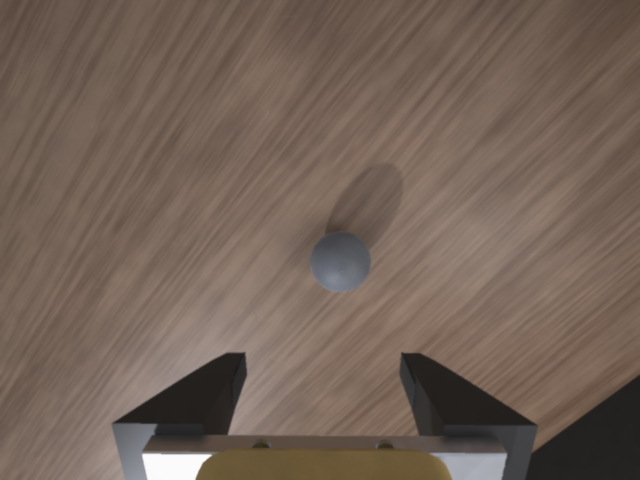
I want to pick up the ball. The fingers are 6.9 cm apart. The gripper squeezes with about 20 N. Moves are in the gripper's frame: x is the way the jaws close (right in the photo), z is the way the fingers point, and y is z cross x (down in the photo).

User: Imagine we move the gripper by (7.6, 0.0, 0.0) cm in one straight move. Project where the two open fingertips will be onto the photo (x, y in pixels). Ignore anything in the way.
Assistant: (416, 363) and (572, 363)

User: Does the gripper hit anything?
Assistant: No.
